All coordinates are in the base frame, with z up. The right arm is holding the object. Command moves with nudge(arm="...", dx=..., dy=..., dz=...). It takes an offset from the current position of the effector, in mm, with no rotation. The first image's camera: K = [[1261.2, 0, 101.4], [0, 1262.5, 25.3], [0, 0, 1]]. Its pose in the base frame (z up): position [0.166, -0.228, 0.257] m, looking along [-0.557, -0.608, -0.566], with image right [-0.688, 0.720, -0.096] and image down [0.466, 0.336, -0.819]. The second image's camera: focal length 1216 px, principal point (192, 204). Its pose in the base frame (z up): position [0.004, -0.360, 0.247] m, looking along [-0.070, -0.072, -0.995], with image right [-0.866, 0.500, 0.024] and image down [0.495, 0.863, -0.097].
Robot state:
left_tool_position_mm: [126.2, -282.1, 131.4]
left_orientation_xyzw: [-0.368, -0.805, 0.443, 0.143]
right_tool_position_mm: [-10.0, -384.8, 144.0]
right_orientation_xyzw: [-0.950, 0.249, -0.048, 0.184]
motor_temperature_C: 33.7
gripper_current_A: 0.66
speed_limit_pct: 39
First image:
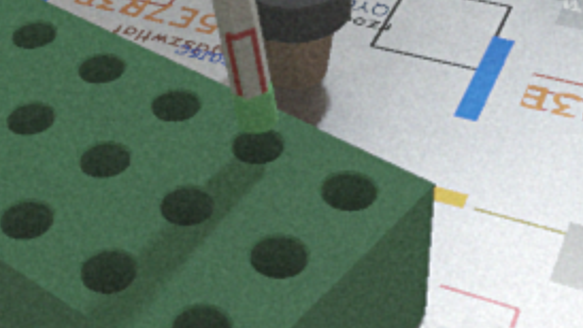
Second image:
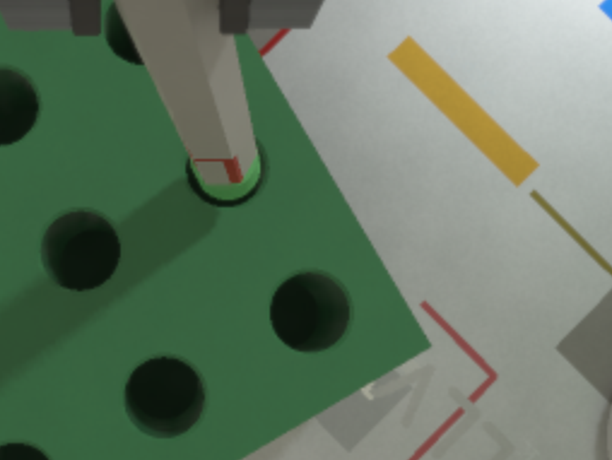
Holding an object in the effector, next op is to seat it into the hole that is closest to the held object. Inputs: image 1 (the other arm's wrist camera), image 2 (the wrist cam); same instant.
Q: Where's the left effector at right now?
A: [126.2, -282.1, 131.4]
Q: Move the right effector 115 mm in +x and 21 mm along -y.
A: nudge(arm="right", dx=115.0, dy=-21.0, dz=0.0)
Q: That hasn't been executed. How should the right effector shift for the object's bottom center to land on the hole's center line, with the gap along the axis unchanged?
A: nudge(arm="right", dx=-0.6, dy=-1.0, dz=0.0)
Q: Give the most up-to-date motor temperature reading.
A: 33.7 C
